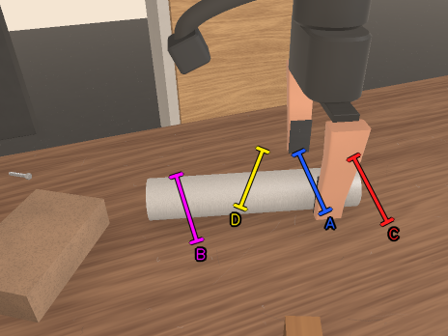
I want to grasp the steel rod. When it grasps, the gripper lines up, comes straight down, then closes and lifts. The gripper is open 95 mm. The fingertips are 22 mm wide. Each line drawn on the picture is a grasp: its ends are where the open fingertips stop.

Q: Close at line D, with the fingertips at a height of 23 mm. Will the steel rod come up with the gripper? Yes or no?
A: No
